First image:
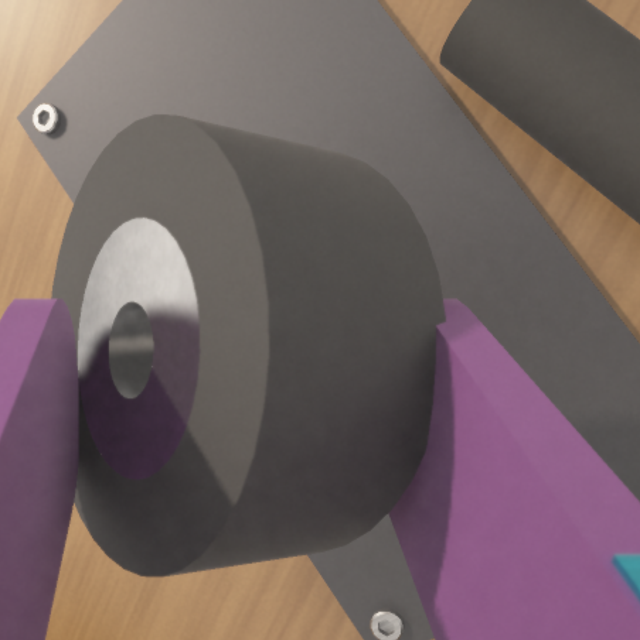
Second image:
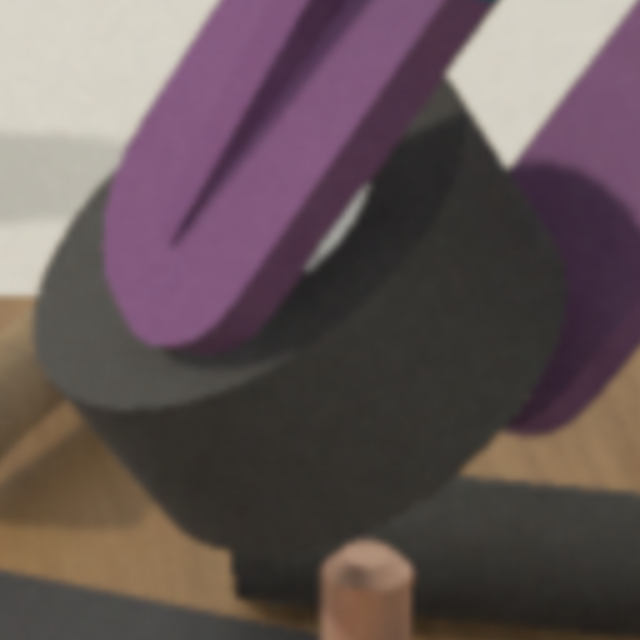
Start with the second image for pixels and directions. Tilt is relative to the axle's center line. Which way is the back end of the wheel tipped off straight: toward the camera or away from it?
The back end is tipped toward the camera.

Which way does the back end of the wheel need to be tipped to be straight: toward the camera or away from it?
The back end needs to be tipped away from the camera.

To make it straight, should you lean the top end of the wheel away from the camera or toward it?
away

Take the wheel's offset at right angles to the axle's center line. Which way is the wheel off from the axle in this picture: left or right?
left

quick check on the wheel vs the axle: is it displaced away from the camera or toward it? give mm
away from the camera, 2.3 mm

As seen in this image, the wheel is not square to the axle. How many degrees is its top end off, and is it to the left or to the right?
30.3 degrees, to the left

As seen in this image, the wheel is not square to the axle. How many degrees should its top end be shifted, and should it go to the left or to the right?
30.3 degrees, to the right
